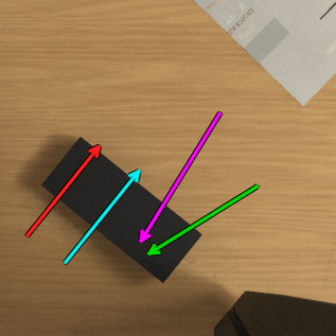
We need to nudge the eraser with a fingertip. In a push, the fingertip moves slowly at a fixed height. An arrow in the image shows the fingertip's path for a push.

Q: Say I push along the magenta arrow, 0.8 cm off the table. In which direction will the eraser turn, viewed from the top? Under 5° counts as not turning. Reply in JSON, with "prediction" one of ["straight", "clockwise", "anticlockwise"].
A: {"prediction": "clockwise"}
